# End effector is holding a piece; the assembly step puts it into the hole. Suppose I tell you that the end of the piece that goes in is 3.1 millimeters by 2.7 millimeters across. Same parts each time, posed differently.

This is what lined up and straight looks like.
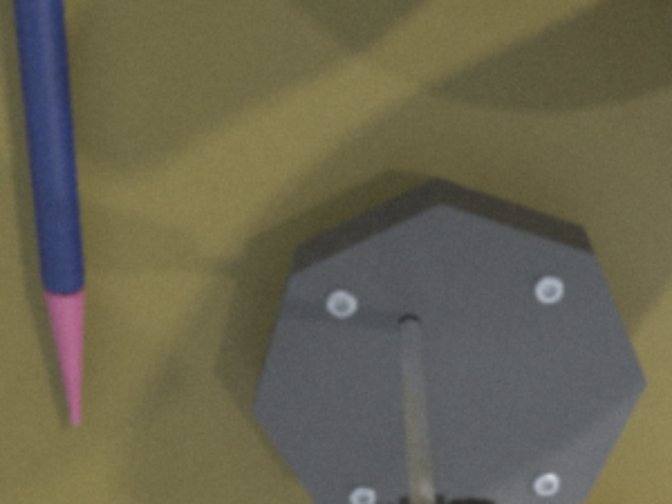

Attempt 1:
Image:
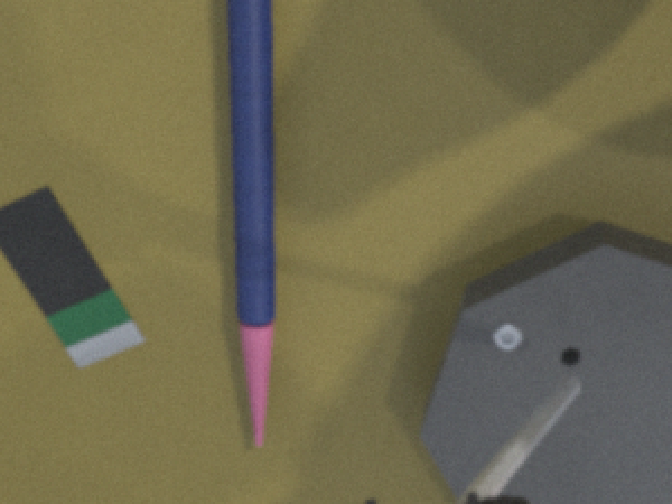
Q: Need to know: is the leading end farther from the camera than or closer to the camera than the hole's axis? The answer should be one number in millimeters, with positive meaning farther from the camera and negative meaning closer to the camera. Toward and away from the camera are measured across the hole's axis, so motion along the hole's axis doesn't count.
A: -1.0
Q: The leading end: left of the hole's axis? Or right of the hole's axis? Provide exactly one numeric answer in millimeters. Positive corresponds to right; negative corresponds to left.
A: 0.0

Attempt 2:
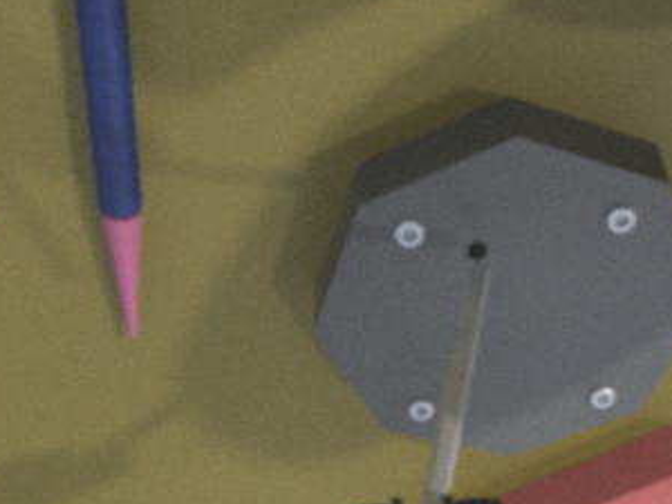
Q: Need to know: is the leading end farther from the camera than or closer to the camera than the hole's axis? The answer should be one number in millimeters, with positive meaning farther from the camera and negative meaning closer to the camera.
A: -1.3

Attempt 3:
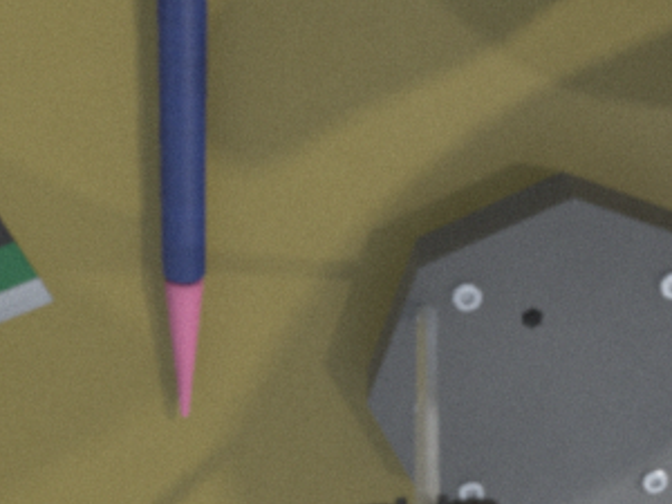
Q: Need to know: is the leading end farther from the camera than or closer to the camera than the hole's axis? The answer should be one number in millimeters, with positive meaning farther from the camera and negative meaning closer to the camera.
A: -4.3
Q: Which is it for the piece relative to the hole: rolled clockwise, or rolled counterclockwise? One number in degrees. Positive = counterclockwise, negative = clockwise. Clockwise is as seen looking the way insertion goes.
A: -4
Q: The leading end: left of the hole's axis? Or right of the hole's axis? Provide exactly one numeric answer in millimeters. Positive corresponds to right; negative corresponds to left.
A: -14.9

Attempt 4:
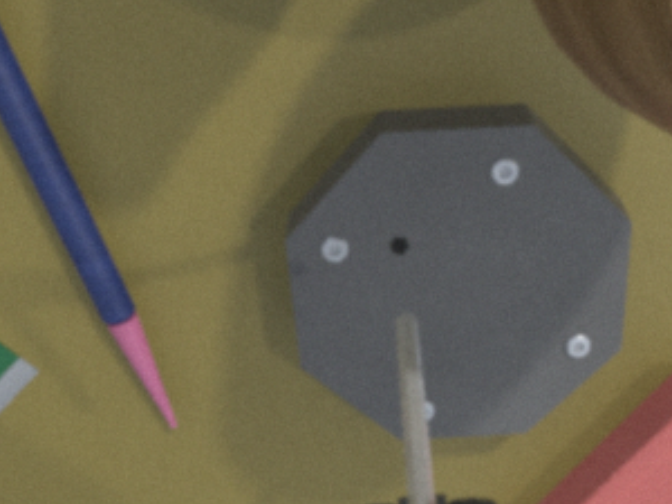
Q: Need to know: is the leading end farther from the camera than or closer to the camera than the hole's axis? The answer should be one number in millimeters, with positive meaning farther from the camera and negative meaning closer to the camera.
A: 0.0
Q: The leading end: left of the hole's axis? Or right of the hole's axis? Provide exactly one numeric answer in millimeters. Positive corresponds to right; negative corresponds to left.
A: 0.1

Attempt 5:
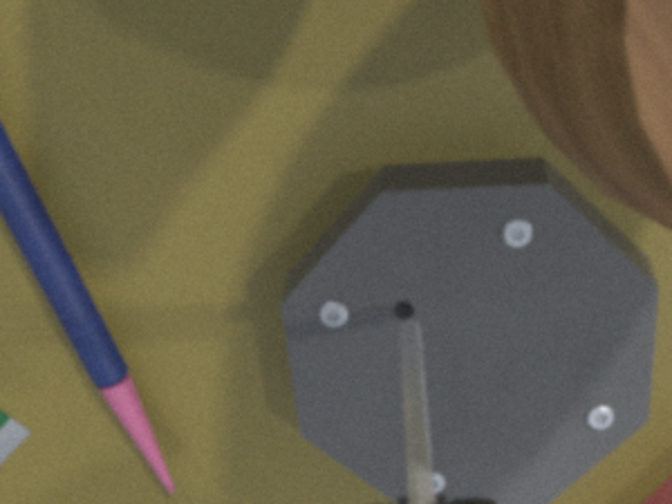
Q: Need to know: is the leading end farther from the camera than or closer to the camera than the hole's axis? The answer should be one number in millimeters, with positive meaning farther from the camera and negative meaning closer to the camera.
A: -0.5
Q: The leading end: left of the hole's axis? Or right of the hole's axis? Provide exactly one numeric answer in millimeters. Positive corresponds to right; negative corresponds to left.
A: 1.1

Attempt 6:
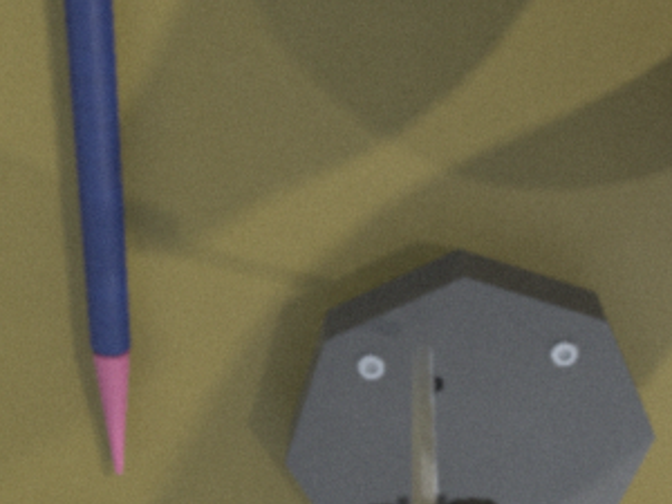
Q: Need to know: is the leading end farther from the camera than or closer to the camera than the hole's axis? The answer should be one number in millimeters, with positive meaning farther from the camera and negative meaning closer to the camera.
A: -9.2
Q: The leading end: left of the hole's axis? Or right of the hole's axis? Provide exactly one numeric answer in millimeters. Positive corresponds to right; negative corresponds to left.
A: -1.4

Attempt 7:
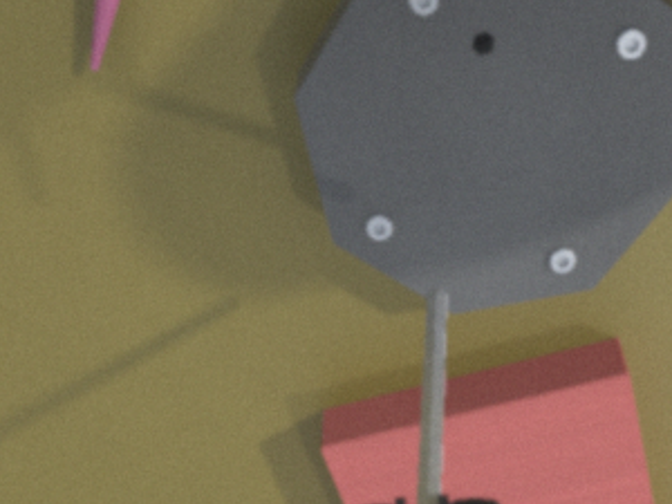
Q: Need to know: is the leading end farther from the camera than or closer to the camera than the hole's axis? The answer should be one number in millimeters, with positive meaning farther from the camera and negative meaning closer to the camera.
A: 26.3
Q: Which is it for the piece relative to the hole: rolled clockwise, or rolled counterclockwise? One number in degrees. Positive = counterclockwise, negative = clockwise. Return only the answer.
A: 15
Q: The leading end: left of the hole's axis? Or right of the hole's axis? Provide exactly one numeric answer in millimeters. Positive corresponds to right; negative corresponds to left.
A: -10.7
